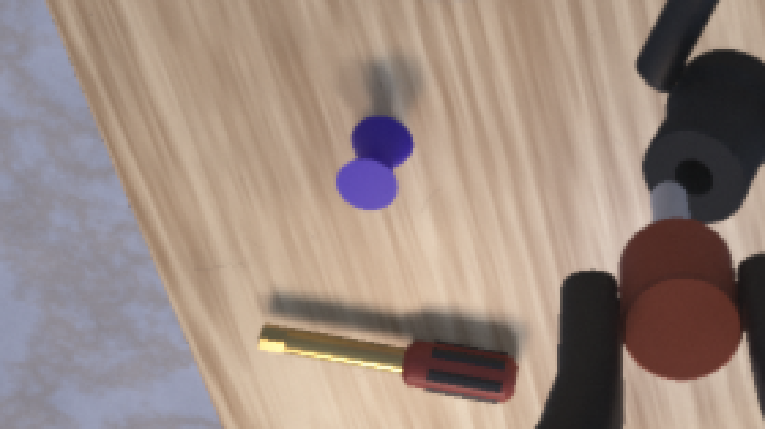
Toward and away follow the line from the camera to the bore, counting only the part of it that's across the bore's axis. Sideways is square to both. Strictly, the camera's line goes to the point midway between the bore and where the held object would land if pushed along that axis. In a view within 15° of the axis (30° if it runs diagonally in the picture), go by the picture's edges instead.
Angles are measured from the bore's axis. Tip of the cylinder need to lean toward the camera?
Yes
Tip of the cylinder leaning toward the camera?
No
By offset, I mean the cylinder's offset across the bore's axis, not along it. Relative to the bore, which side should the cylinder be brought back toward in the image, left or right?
Right
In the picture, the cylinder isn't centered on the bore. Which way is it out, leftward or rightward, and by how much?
Leftward, 1.9 mm
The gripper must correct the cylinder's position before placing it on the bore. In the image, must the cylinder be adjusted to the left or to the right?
To the right
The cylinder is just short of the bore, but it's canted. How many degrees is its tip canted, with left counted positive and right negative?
+16.0°
